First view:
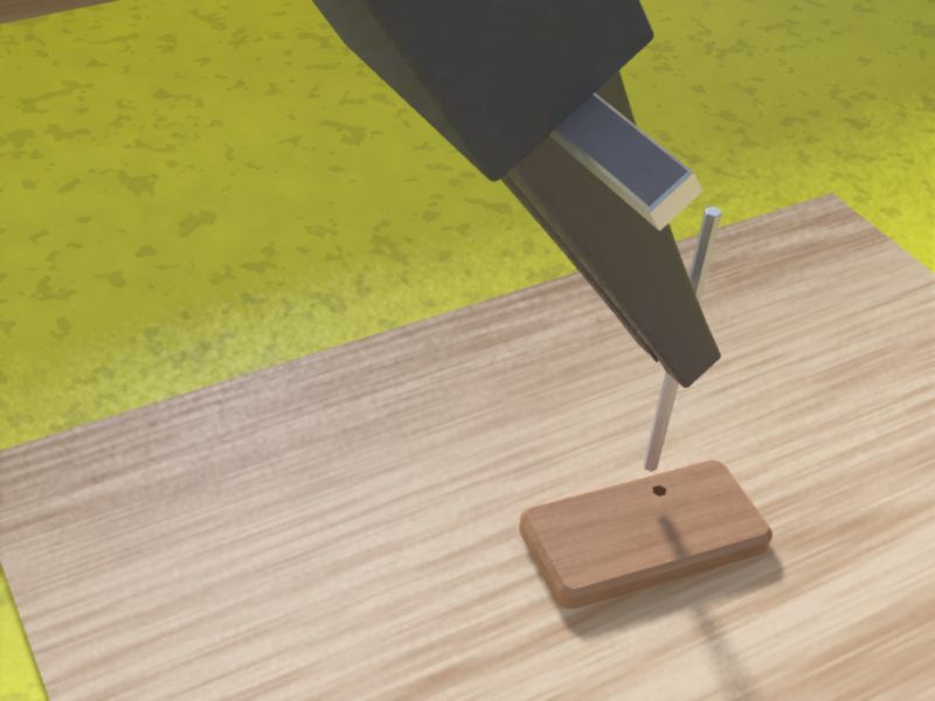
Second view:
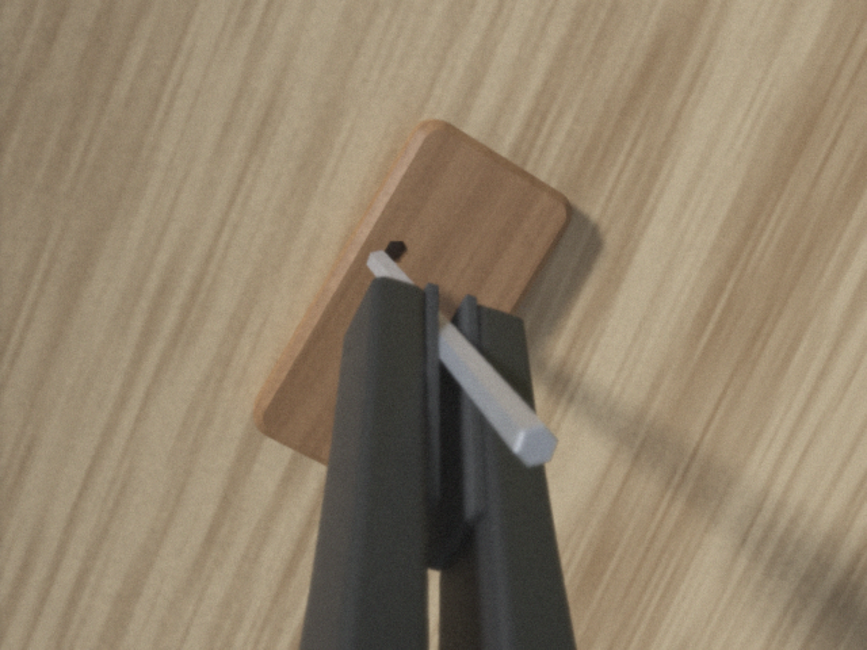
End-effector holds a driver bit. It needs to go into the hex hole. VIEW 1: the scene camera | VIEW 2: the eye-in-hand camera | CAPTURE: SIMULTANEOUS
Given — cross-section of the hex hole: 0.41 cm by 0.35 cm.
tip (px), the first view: (650, 466)
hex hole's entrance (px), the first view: (659, 490)
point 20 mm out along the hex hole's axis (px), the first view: (671, 435)
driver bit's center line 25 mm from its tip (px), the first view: (667, 398)
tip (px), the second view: (378, 261)
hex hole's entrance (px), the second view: (396, 251)
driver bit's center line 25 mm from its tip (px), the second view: (408, 296)
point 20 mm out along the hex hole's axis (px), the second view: (415, 273)
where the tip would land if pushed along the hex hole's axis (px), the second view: (373, 254)
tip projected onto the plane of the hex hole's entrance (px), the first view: (646, 484)
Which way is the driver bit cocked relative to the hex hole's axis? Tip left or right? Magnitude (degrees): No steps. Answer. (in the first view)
1 degree left
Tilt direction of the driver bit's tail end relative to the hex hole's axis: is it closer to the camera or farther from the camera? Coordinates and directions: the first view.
closer
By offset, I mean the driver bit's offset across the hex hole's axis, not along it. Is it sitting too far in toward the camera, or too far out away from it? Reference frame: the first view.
Too far out away from it
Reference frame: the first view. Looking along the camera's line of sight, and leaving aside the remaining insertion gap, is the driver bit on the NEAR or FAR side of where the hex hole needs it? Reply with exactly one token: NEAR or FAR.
FAR
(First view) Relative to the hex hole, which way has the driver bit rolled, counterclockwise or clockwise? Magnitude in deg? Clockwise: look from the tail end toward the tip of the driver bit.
12 degrees counterclockwise
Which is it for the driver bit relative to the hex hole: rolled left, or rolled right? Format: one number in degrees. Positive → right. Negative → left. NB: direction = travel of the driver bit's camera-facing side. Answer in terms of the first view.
12
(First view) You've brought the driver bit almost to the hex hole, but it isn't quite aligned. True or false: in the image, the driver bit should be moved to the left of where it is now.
False
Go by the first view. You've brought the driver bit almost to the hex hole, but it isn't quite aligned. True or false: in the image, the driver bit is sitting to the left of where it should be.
True
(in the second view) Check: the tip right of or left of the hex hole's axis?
left
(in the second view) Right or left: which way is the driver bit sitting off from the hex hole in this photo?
left
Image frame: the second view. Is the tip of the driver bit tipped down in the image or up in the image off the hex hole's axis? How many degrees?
1 degree up
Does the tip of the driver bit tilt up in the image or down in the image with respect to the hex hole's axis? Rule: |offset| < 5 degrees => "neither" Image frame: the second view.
neither
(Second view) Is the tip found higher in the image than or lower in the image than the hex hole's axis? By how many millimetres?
0.4 mm lower
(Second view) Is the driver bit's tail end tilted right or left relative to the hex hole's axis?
right
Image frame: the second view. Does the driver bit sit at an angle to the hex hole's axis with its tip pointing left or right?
left
